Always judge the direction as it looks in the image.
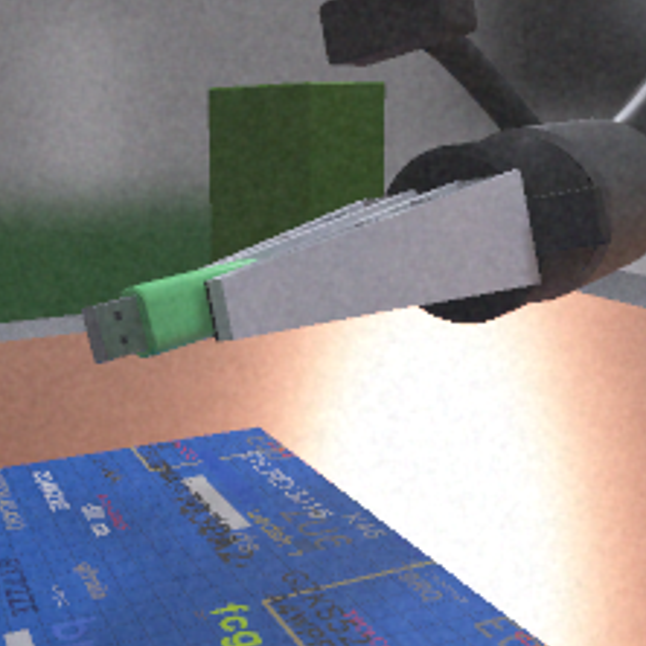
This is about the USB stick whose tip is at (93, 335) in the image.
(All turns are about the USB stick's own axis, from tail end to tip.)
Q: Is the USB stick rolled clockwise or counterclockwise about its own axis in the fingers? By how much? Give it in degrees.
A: 4° counterclockwise
